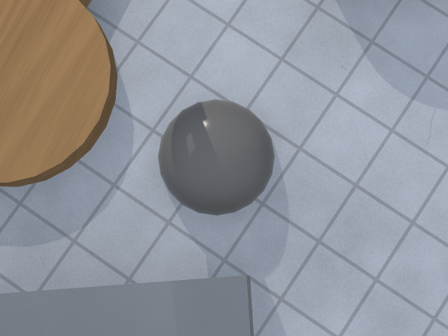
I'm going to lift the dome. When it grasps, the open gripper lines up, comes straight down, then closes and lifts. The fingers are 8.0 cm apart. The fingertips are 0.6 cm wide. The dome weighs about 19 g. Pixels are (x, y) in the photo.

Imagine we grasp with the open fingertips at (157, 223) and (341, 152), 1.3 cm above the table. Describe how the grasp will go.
A finger catches its edge, and pushes it aside.
